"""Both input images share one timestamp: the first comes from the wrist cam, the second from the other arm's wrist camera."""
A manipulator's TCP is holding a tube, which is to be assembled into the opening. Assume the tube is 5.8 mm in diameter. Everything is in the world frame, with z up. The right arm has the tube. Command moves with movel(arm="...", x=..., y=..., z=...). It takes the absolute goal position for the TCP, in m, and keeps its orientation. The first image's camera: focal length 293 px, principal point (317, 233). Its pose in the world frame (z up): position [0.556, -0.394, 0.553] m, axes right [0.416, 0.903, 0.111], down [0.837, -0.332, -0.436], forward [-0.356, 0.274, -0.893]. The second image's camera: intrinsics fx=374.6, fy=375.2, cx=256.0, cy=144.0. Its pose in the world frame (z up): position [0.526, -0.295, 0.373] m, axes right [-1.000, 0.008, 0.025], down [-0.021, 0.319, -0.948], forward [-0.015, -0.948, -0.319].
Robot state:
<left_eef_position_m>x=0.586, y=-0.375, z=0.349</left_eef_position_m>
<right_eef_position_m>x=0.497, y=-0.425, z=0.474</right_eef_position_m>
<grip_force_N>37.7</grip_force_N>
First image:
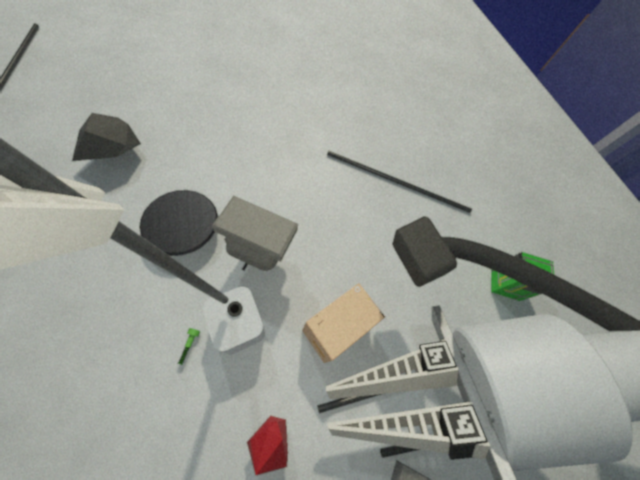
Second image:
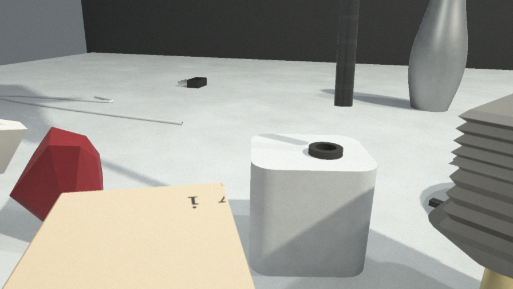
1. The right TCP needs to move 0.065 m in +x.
movel(arm="right", x=0.562, y=-0.425, z=0.474)

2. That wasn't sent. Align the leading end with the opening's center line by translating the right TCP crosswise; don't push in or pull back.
movel(arm="right", x=0.502, y=-0.421, z=0.474)
